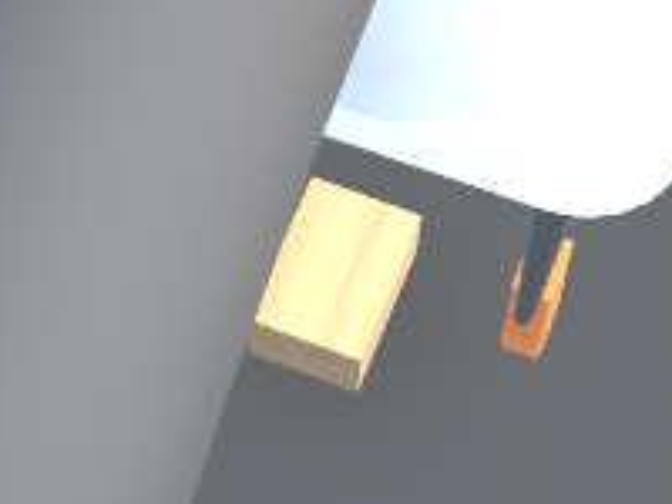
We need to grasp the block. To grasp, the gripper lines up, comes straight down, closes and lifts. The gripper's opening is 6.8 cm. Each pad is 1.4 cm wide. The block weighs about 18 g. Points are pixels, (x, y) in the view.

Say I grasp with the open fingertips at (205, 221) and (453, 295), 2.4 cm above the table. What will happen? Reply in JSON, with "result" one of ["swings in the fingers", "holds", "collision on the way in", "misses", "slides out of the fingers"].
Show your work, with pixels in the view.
Way in: clear.
Between the pads: nothing. They close 0.3 cm short of it.
Answer: {"result": "misses"}
